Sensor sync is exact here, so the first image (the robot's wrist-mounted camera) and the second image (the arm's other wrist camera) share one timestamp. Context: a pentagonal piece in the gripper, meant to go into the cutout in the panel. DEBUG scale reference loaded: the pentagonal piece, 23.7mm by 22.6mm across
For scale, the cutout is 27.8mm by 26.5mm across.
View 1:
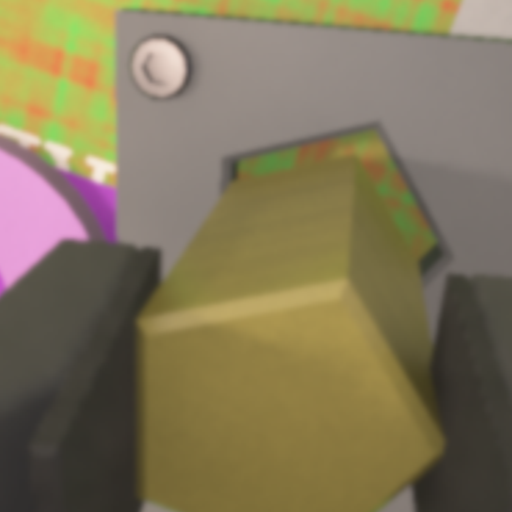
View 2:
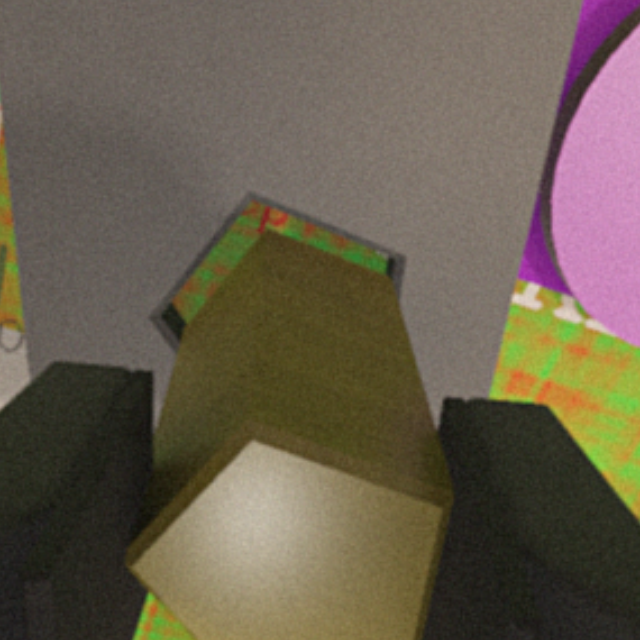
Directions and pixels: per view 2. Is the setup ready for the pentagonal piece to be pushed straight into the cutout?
Yes. It's lined up and straight, so guide it straight in.
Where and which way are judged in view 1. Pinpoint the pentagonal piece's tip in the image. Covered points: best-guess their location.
[312, 248]
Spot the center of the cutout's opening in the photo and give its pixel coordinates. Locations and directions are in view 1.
[323, 245]
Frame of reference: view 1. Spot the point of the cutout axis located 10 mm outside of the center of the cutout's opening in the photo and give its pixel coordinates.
[318, 271]
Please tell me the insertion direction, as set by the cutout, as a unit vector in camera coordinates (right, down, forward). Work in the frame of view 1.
[0.11, -0.42, 0.90]
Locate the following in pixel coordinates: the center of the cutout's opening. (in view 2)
[284, 327]
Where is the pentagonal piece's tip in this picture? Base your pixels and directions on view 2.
[294, 331]
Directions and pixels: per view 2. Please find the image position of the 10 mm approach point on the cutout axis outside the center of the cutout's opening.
[283, 363]
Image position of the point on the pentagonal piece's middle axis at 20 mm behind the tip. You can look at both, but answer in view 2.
[294, 413]
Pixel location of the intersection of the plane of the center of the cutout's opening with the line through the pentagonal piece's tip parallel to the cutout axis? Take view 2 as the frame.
[294, 326]
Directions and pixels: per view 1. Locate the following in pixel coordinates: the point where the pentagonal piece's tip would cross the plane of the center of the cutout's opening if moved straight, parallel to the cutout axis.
[313, 245]
